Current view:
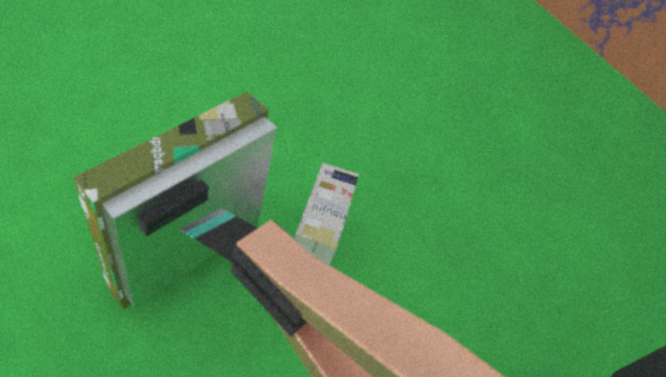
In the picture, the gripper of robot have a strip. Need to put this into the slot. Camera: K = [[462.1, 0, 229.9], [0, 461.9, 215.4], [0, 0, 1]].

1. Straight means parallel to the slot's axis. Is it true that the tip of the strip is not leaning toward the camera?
Yes

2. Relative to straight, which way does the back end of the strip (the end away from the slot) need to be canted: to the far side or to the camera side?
Far side

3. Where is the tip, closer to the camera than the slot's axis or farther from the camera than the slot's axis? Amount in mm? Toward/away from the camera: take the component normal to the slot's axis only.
13 mm farther

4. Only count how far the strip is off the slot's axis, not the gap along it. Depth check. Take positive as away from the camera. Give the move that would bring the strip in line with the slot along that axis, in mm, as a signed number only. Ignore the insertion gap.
-13

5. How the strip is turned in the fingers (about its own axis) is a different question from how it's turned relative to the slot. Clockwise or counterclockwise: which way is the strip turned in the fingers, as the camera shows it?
clockwise

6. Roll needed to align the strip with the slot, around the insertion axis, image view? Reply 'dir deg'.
ccw 8.9

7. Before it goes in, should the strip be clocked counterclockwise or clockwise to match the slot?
counterclockwise

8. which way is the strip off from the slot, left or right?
right

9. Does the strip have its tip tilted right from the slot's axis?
no

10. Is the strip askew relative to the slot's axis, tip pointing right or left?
left
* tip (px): (201, 218)
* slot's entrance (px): (178, 211)
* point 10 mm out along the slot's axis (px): (193, 227)
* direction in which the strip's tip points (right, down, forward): [-0.66, -0.35, 0.67]
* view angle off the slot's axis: 59.9 deg
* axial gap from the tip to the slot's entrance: 2 mm
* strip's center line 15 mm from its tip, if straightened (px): (222, 241)
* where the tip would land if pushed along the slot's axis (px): (197, 215)
